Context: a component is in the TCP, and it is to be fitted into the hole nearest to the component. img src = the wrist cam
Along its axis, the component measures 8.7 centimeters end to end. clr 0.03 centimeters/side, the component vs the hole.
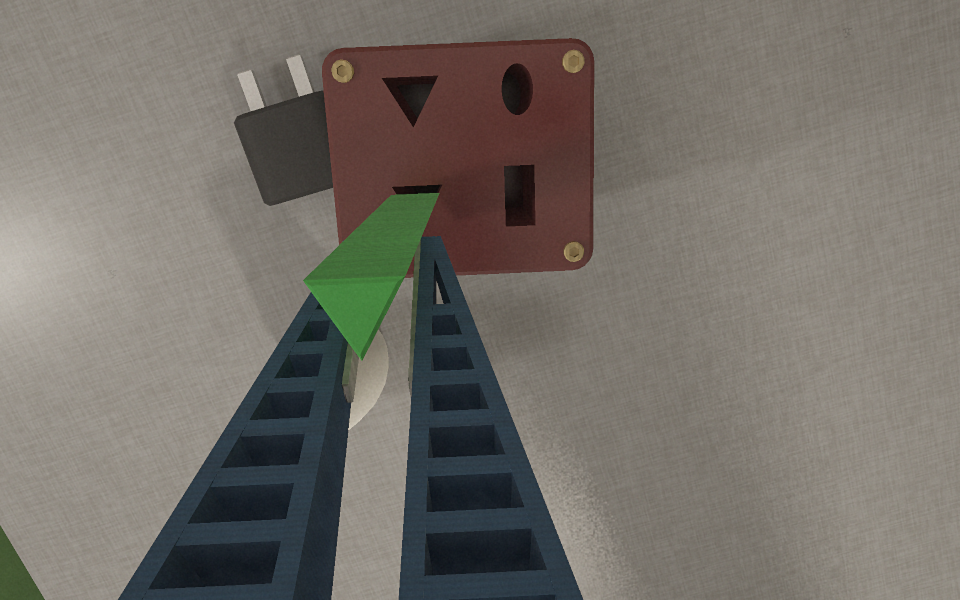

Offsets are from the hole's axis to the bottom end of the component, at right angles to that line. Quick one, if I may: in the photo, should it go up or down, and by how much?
Up, 1 mm
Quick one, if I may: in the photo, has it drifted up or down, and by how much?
Down, 1 mm
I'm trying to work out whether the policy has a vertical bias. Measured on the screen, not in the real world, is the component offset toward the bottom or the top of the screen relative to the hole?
Bottom
